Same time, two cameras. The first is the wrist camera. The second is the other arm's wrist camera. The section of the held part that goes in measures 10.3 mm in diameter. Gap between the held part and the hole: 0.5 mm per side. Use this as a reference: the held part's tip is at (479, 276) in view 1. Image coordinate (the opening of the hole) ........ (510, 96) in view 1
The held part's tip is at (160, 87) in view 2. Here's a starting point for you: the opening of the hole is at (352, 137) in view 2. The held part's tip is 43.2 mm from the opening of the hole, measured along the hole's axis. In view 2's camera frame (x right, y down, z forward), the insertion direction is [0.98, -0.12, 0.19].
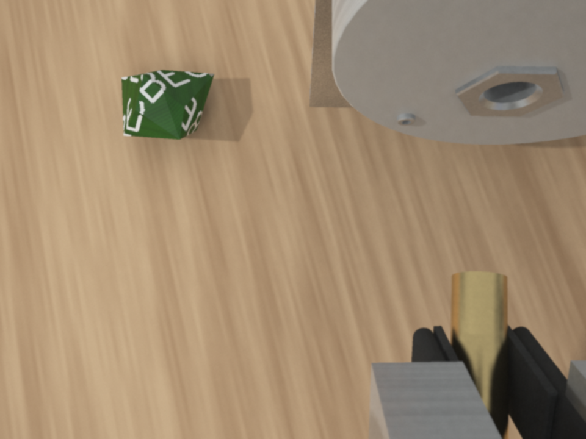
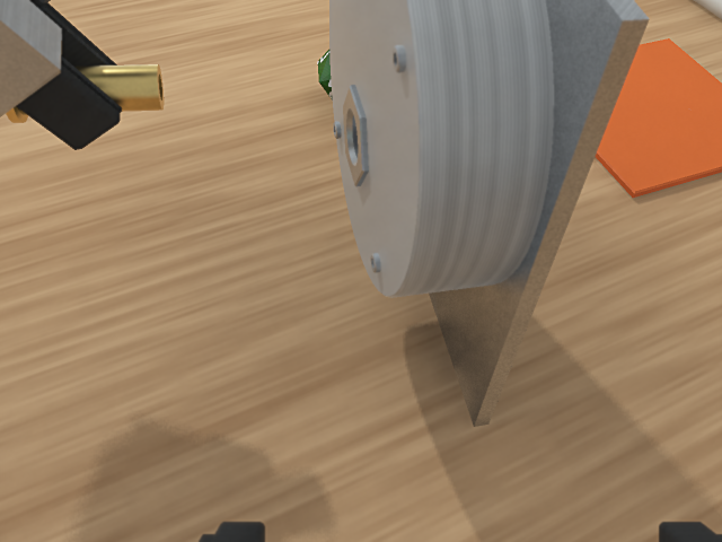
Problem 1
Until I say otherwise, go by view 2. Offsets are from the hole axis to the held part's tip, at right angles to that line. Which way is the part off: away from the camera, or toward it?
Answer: away

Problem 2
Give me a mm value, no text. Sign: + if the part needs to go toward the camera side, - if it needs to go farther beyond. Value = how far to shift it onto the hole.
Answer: 4.3

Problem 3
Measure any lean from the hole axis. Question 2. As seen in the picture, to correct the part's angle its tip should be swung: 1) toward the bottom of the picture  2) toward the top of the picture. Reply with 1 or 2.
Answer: 2

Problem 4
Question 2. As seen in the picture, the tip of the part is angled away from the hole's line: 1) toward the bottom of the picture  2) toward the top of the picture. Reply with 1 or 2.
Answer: 1

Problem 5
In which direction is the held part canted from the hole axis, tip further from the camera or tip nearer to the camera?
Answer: nearer

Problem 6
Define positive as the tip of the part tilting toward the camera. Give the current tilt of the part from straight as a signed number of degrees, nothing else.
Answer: 3
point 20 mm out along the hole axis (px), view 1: (517, 180)
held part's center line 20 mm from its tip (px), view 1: (478, 383)
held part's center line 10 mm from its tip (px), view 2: (115, 88)
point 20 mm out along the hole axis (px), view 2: (269, 144)
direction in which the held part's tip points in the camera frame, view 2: [0.99, -0.06, 0.14]
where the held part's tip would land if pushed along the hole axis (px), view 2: (343, 74)
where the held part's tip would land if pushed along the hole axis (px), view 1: (465, 75)
